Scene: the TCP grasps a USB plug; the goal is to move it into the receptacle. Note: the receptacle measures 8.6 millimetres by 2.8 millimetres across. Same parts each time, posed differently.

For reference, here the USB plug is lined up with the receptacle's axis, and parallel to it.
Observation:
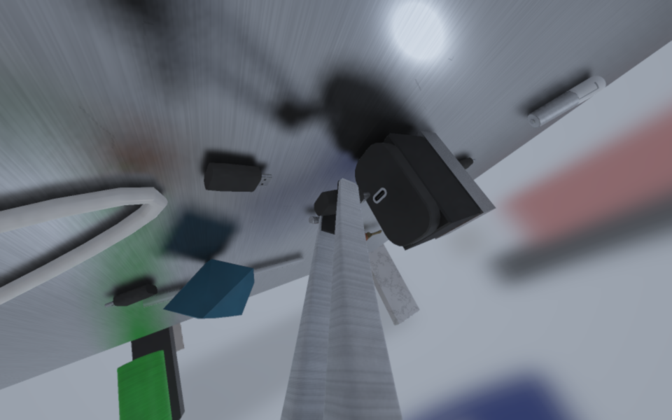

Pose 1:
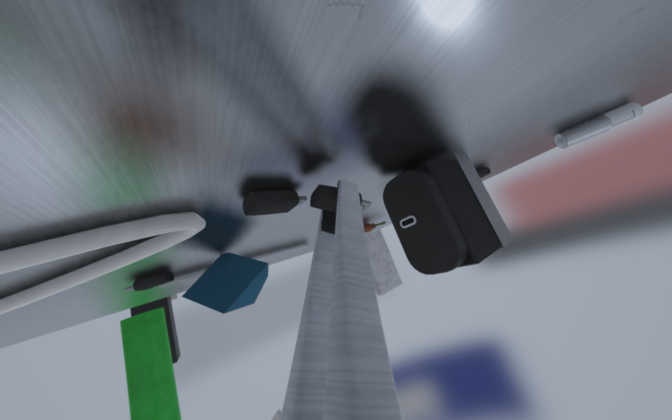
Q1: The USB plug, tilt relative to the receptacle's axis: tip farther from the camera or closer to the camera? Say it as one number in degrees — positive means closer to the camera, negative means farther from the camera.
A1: 9
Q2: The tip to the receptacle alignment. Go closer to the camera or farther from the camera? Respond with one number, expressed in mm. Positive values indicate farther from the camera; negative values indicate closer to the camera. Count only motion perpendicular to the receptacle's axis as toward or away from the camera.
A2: -2.5
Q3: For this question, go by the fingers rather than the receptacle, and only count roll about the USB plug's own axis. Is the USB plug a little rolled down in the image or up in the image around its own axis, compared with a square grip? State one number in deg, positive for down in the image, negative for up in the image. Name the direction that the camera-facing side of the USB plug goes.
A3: 8
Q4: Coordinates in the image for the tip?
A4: (366, 206)
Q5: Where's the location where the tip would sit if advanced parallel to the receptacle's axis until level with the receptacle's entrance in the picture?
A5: (398, 200)
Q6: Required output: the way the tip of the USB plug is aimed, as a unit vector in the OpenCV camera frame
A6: [0.90, 0.16, 0.41]

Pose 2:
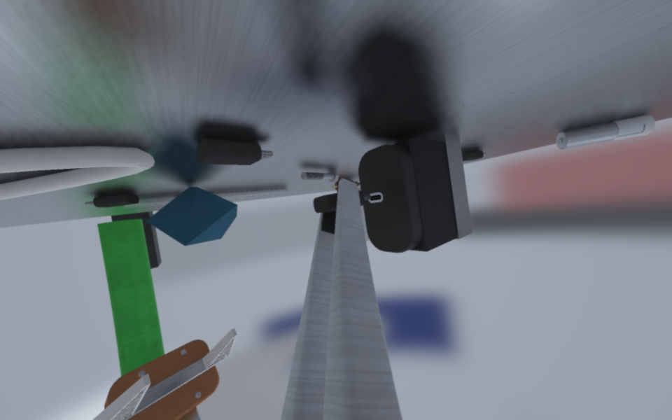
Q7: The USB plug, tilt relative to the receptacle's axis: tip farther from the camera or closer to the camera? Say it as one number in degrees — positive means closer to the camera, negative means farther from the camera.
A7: 0
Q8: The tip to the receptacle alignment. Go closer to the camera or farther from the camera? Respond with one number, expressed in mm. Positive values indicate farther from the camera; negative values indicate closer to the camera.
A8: 1.6
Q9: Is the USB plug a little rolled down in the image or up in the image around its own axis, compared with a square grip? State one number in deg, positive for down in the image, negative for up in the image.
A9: 26
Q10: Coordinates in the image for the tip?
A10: (365, 197)
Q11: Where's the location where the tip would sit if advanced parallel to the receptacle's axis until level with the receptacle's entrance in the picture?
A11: (377, 196)
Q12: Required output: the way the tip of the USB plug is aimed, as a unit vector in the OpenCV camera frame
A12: [0.79, -0.14, 0.59]

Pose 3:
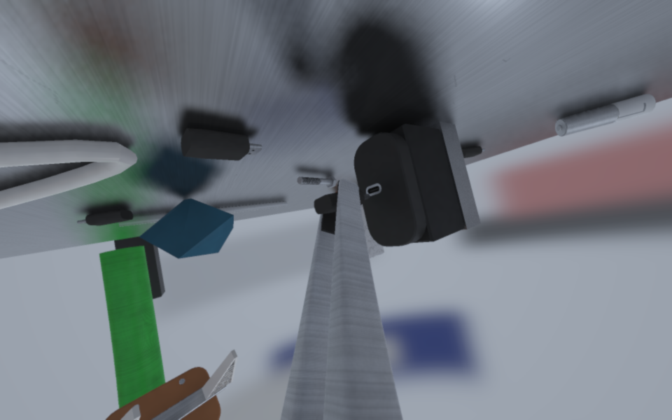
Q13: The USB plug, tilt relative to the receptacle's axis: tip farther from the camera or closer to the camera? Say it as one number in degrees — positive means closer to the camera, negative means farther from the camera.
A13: -4
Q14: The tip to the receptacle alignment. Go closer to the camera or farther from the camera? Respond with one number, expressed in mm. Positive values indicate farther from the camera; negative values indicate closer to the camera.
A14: -3.4
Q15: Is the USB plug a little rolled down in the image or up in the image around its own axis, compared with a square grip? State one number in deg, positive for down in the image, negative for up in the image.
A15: 19
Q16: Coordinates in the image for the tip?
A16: (364, 197)
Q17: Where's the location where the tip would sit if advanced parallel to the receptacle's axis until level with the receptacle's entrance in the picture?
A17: (369, 196)
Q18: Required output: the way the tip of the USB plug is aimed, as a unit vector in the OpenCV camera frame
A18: [0.75, -0.15, 0.65]

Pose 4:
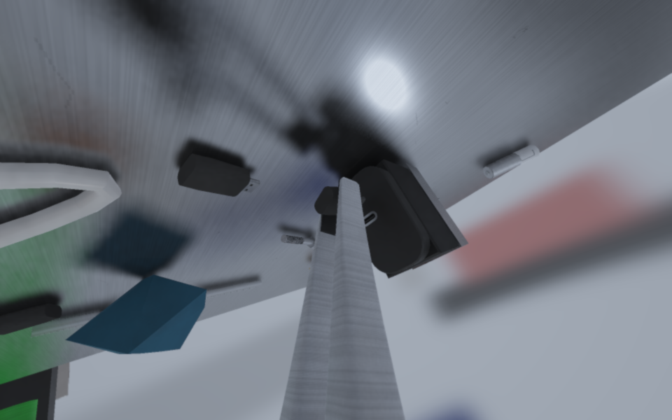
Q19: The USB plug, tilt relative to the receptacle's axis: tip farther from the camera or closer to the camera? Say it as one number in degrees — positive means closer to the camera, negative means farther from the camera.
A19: 0
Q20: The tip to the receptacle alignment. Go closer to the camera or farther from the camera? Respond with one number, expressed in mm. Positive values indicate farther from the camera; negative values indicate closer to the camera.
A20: -3.2
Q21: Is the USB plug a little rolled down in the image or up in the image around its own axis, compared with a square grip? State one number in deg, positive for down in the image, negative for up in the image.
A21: -16
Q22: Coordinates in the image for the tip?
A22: (360, 203)
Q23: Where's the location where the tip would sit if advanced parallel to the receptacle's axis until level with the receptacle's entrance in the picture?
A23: (364, 203)
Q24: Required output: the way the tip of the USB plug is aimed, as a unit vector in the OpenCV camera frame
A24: [0.67, 0.03, 0.74]

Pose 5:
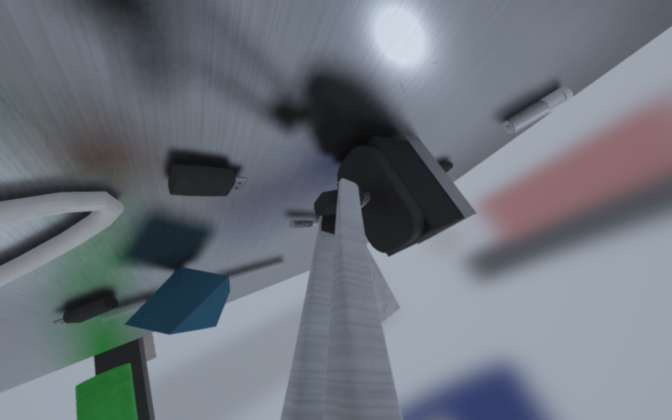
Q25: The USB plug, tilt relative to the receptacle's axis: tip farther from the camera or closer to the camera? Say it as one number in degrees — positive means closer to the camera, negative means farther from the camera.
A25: 4
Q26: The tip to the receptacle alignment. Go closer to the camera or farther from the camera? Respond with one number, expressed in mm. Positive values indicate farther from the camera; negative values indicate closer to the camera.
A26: 2.5
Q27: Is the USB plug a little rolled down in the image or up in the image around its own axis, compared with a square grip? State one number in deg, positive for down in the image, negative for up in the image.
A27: 1
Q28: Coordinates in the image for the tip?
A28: (365, 197)
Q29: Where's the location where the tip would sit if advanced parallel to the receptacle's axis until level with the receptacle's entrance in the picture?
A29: (366, 197)
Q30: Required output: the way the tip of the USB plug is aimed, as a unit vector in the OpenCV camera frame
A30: [0.79, -0.14, 0.59]

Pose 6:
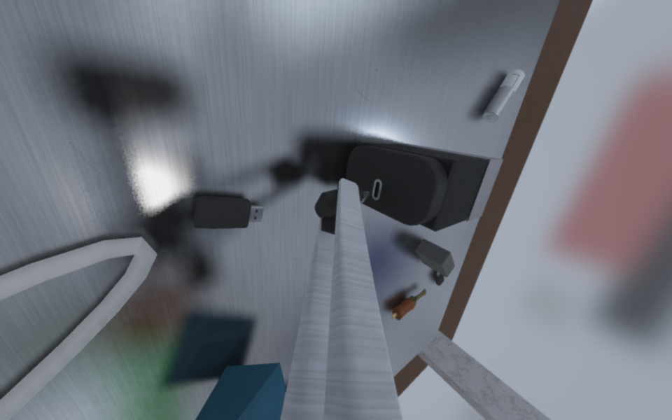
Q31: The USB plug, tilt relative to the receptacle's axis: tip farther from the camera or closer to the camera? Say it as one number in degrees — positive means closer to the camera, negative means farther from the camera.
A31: -2
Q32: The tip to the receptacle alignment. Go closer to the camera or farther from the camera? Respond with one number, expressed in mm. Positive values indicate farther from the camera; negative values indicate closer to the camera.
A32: -4.7
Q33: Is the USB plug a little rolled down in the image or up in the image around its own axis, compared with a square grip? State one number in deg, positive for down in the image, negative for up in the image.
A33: -6
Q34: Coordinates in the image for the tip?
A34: (365, 196)
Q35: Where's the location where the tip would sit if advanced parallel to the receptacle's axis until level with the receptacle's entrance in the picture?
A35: (371, 196)
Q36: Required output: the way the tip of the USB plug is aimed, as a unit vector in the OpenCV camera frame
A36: [0.77, -0.17, 0.61]

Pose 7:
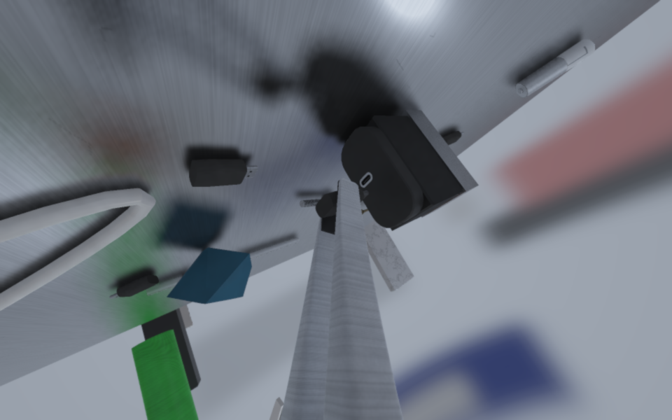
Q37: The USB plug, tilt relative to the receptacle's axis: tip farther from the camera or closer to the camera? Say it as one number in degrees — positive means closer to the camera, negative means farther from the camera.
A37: -5
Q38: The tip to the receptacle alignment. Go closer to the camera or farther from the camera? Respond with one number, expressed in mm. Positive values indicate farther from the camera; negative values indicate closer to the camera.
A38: 3.7
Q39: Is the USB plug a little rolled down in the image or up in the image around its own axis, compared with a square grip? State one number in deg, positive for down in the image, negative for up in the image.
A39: 2
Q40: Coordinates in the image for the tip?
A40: (363, 195)
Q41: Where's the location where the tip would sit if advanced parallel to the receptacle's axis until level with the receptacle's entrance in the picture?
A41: (374, 192)
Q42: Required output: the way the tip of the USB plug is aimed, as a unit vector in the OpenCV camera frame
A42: [0.72, -0.21, 0.66]
